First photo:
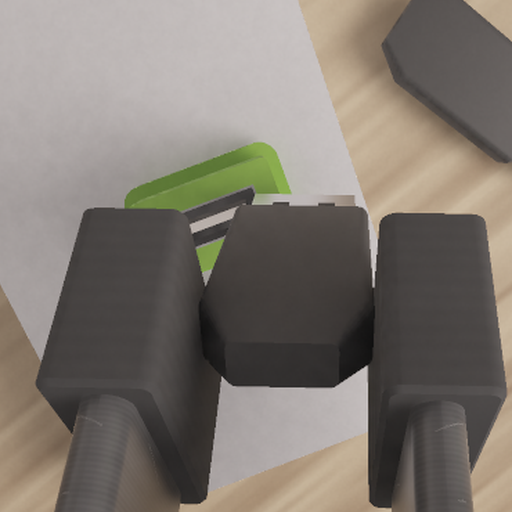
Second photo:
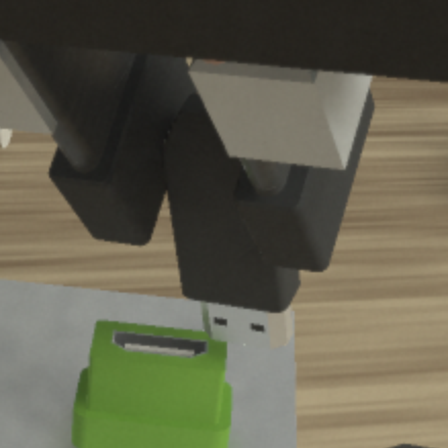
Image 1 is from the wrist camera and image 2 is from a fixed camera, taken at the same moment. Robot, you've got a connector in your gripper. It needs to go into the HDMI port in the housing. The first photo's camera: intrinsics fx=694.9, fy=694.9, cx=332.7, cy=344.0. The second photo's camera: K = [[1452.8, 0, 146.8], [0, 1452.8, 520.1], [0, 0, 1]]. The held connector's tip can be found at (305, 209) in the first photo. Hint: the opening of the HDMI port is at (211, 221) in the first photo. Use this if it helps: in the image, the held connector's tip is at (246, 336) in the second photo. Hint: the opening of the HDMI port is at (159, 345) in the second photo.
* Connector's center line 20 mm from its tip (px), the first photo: (296, 268)
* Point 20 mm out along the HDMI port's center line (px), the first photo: (203, 241)
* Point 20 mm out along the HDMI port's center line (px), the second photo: (171, 231)
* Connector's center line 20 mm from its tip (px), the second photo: (234, 232)
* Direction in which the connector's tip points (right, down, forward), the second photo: [0.14, 0.68, 0.72]
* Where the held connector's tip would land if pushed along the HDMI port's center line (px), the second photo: (242, 362)
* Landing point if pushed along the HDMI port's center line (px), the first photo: (302, 205)

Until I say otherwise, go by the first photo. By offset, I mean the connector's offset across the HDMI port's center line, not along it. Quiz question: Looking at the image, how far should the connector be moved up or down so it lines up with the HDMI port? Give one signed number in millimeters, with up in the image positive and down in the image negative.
-2.1 mm

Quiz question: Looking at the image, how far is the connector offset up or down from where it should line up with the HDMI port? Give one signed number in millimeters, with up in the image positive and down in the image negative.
+2.1 mm

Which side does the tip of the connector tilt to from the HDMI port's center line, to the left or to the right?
Right

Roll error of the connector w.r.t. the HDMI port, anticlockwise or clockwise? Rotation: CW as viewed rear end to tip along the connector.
Clockwise

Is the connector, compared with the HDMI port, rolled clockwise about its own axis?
Yes

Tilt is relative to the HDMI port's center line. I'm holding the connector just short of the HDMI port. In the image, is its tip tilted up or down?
Up

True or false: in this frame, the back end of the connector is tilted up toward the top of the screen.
False
